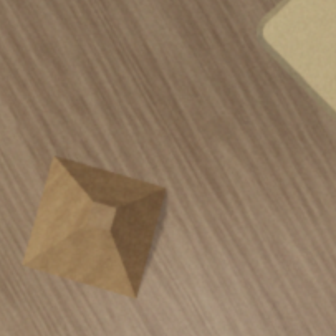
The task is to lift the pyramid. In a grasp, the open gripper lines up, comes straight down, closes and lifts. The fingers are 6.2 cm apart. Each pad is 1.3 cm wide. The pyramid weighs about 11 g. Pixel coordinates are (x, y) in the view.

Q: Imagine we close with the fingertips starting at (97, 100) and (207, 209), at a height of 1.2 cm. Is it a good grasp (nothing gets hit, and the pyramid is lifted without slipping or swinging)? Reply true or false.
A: false
